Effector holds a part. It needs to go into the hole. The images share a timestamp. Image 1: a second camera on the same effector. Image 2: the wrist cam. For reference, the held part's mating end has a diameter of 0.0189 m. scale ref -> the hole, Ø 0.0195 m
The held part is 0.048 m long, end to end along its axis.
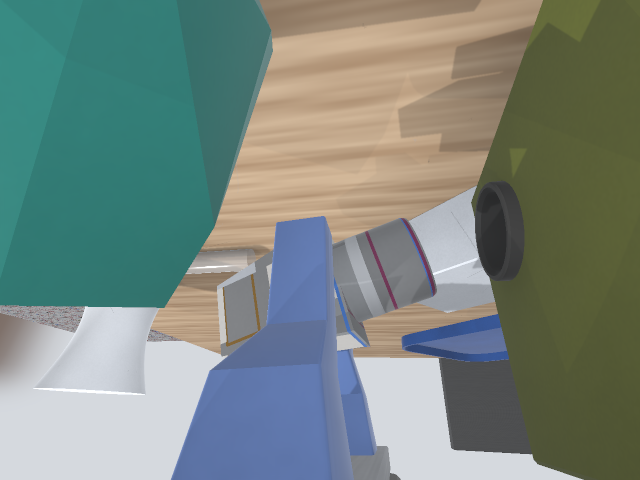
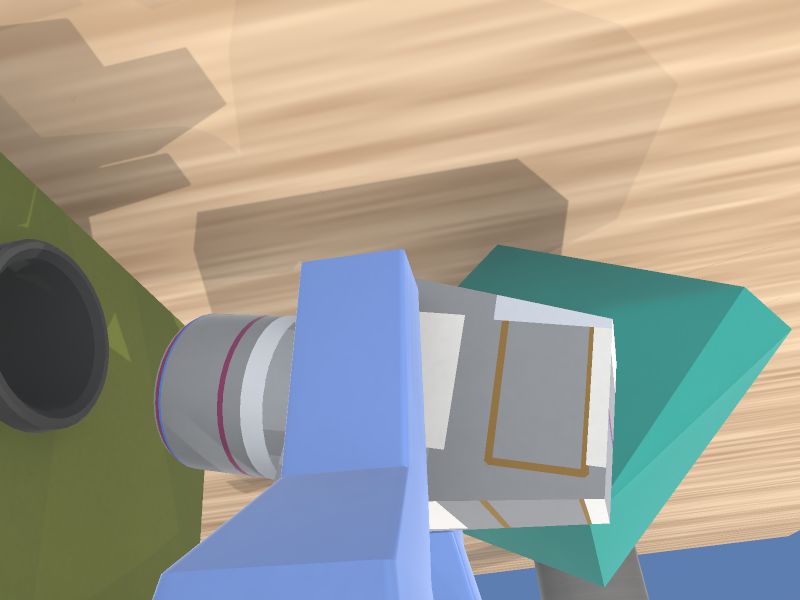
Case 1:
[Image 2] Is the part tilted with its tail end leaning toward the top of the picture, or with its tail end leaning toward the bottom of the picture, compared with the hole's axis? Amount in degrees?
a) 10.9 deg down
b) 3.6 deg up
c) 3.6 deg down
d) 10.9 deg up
a
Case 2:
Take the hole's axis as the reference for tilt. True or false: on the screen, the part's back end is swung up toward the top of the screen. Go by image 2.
False
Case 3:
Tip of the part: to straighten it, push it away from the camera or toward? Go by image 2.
Toward
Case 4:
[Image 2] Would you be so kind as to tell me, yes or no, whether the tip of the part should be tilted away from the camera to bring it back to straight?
No
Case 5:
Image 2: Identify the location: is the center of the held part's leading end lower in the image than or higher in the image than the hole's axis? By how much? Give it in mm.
Lower, 10.3 mm
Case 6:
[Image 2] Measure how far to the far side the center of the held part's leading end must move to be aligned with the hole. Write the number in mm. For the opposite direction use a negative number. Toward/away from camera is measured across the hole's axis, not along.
-1.3
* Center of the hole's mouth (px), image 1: (489, 231)
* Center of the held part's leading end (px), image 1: (419, 255)
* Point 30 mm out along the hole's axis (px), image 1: (365, 240)
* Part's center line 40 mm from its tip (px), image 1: (260, 314)
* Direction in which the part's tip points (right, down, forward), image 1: [0.92, -0.36, -0.14]
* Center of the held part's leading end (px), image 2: (205, 389)
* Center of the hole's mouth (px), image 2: (54, 332)
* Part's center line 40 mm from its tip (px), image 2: (529, 415)
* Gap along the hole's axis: 17.7 mm
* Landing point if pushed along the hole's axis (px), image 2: (74, 412)
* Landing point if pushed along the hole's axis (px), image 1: (505, 250)
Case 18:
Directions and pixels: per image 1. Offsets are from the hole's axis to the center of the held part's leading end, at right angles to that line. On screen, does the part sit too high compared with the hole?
No
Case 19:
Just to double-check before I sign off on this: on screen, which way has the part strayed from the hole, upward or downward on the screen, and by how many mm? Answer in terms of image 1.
Downward, 4.5 mm
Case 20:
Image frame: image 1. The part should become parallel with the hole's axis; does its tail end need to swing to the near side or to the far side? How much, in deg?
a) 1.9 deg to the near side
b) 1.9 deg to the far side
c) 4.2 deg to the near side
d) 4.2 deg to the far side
b
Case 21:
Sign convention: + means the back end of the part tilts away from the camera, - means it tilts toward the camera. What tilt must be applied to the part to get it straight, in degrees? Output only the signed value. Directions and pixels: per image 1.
+1.9
